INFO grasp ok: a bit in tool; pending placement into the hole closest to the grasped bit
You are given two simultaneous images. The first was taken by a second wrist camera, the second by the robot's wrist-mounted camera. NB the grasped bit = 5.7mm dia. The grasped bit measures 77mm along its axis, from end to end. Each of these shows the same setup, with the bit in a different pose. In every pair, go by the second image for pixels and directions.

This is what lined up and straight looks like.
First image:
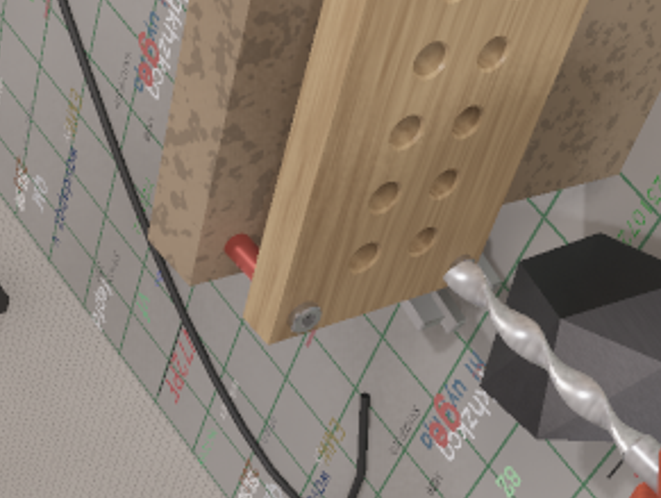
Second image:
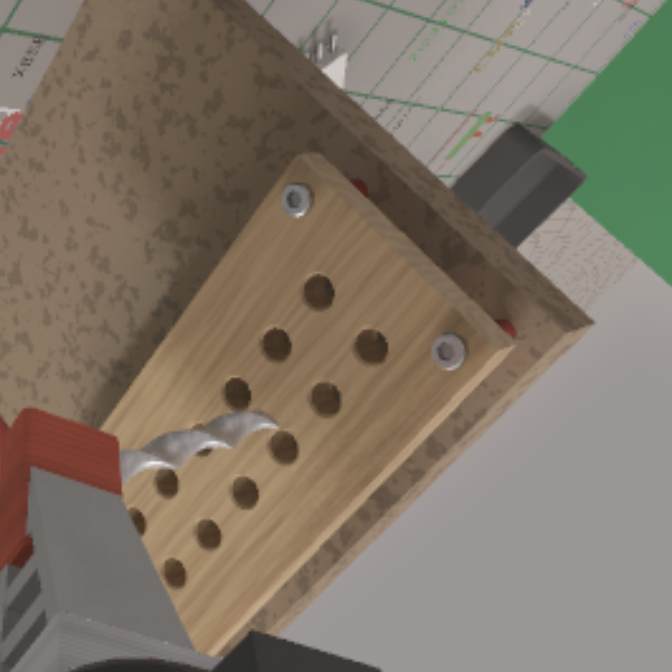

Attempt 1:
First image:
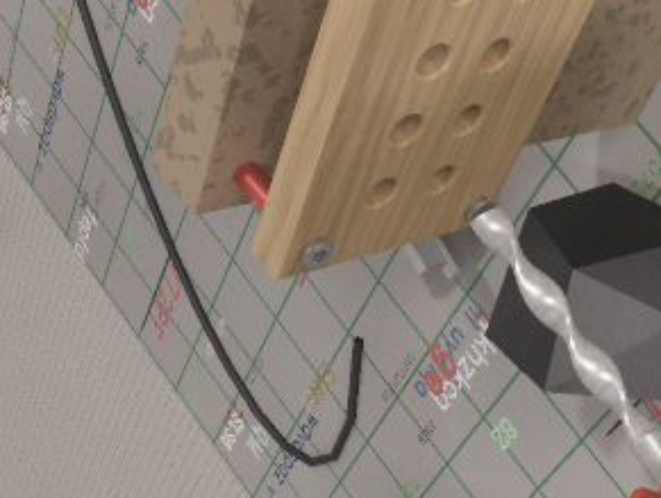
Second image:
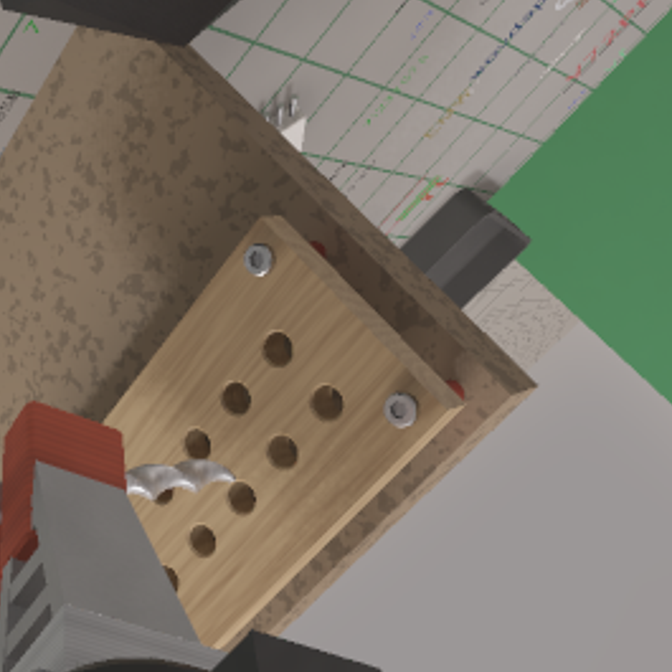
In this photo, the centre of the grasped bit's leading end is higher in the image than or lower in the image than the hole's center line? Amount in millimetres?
0.2 mm lower
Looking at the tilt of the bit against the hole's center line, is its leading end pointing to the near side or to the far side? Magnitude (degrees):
9° to the far side
